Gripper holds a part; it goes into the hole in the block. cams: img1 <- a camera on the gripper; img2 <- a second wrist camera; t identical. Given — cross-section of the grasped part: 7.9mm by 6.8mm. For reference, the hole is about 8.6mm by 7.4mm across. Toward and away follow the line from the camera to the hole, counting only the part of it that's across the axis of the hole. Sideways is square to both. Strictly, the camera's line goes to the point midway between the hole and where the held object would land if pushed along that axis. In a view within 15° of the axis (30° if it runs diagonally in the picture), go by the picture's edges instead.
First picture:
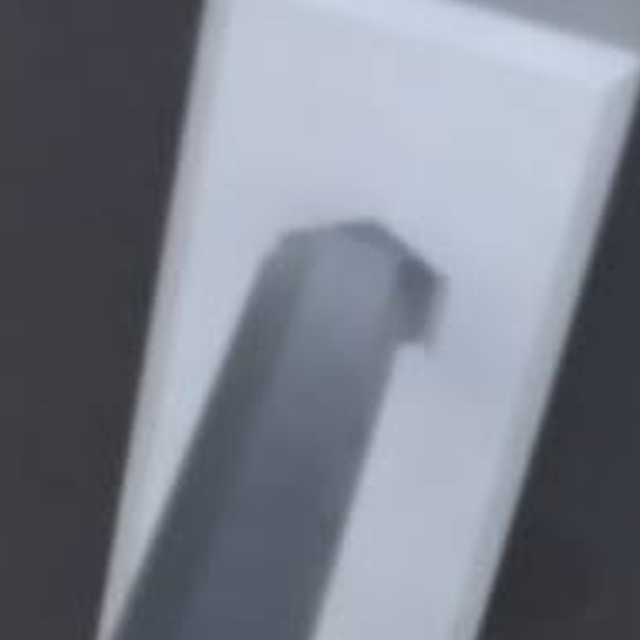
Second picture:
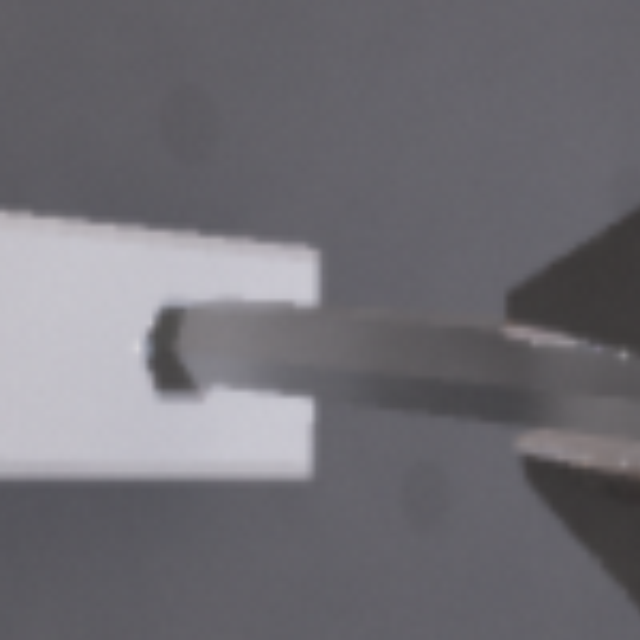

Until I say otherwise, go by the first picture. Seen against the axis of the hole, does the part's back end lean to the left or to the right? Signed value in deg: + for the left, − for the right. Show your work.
Tip at (337, 283)
20 mm back along its center line: (247, 546)
If it were straight, that would be at (231, 538)
The difference has a component of 17.2 px to the right
At about 23.5 px/mm, that's 17.2 / 23.5 = 0.7 mm
Its back end leans asin(0.7 / 20) = 2° that way, so its tip points to the left
=> -2

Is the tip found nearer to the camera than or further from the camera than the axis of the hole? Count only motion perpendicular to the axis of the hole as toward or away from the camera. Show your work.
The first picture: tip at (337, 283), hole at (356, 298)
The second picture: tip at (205, 340), hole at (183, 350)
Let g be the gap along the axis, d the offset away from the first picture's camera, and s the offset to the right in the first picture
s ≈ -1.2 mm
In the first picture it looks -0.4 mm out along the axis: 0.6 g + 0.8 d + 0.01 s = -0.4
In the second picture it looks 1.9 mm out along the axis: 0.66 g - 0.75 d - 0.1 s = 1.9
Solving: g = 1.2 mm, d = -1.4 mm
=> nearer

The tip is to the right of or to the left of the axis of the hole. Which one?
left

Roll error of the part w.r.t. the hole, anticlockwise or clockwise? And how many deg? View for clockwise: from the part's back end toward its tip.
anticlockwise, 16 deg
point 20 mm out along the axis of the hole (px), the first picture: (255, 551)
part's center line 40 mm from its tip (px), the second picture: (590, 377)
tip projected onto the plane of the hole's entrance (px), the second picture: (196, 340)
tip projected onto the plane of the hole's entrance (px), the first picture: (342, 271)

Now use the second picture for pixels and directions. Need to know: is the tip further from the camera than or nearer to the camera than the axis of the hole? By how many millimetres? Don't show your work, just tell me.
further, 1.5 mm

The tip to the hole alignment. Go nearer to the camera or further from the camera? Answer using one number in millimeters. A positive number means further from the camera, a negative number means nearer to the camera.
-1.5
